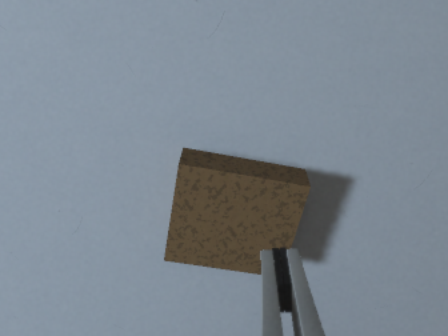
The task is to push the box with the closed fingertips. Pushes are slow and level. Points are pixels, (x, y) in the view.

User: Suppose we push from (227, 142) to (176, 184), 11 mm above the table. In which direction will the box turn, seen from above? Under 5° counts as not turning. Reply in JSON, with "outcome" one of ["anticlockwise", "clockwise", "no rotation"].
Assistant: {"outcome": "anticlockwise"}
